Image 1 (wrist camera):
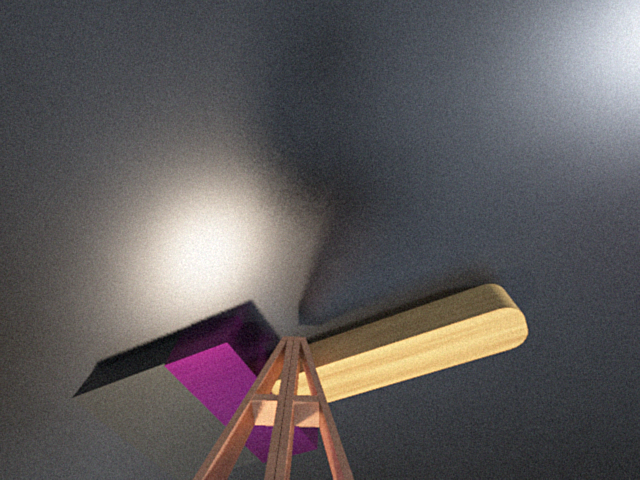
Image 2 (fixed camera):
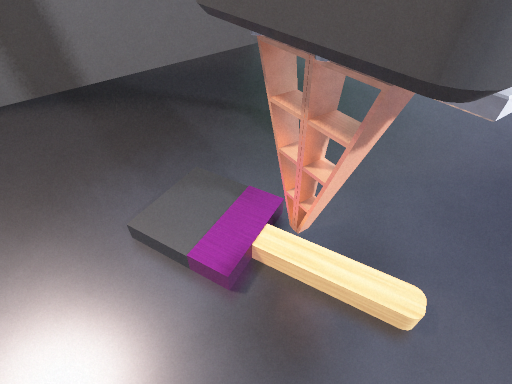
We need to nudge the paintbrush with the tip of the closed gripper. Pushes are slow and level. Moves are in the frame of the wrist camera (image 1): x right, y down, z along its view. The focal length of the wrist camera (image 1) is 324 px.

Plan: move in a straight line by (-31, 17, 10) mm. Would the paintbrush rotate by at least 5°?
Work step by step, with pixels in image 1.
The push goes from (294, 345) to (213, 381).
In image 1, it goes mostly left.
The center of mass is at (256, 393). Projected to the push's height, it's at (255, 399).
The push's line passes above the center of mass.
Pushing left, above the center of mass, turns it counterclockwise.
Answer: Yes.

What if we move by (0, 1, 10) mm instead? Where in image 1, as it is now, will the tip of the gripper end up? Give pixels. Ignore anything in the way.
(296, 339)
